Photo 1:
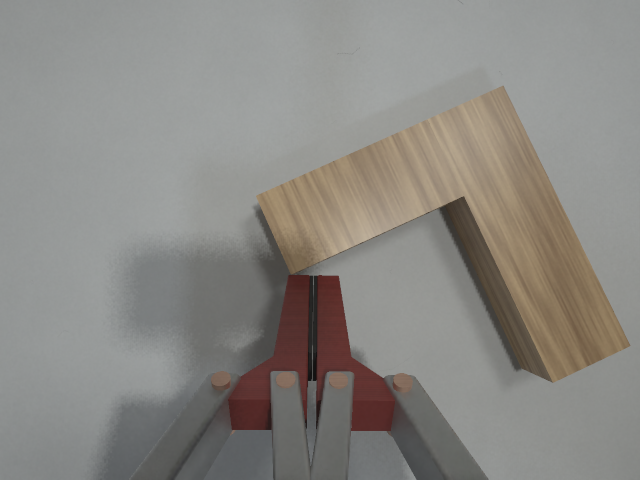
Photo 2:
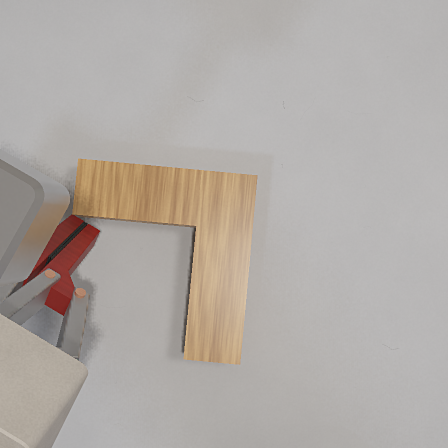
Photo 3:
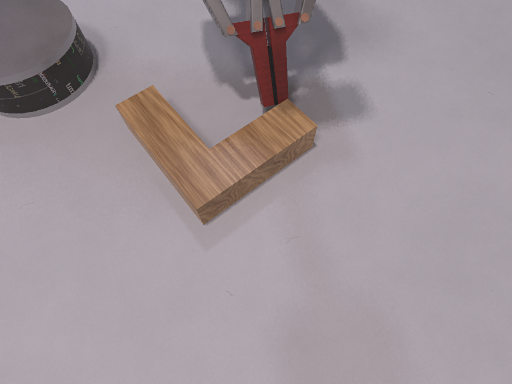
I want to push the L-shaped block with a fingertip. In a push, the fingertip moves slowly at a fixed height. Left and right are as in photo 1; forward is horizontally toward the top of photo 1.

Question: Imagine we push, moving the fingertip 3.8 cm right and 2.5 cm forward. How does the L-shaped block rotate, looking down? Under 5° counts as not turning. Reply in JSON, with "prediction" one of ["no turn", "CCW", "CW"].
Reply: {"prediction": "CW"}

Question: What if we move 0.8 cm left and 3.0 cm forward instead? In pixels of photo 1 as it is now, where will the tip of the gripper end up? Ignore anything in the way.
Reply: (290, 195)

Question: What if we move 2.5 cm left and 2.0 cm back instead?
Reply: (235, 350)

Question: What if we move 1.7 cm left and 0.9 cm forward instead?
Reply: (260, 261)
